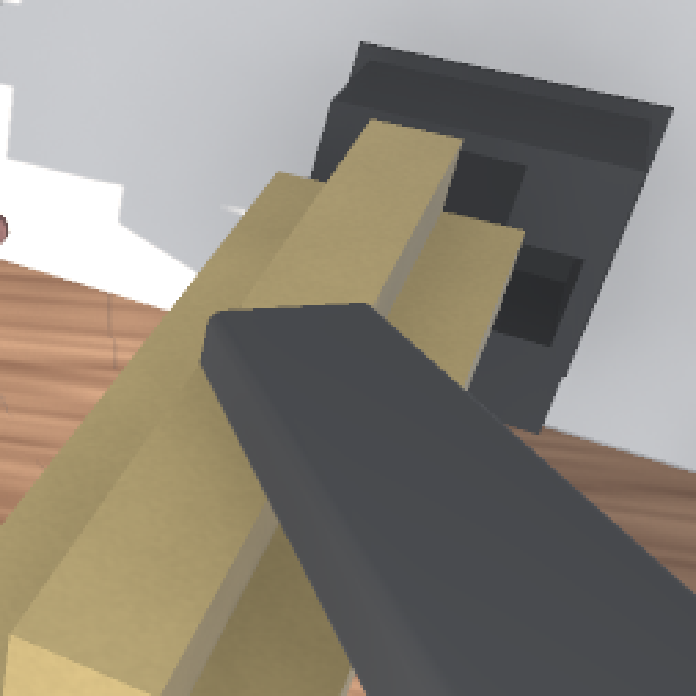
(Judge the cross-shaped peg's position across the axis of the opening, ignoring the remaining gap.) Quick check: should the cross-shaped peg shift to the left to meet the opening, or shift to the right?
It should shift to the right.
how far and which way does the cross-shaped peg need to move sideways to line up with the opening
6.9 mm right
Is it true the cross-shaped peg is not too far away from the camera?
Yes
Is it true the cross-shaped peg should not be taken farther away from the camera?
No
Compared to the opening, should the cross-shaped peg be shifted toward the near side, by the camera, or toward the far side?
Toward the far side, 2.8 mm.
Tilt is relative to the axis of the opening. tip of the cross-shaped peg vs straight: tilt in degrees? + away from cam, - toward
-7°
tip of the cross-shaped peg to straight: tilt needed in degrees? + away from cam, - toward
+7°
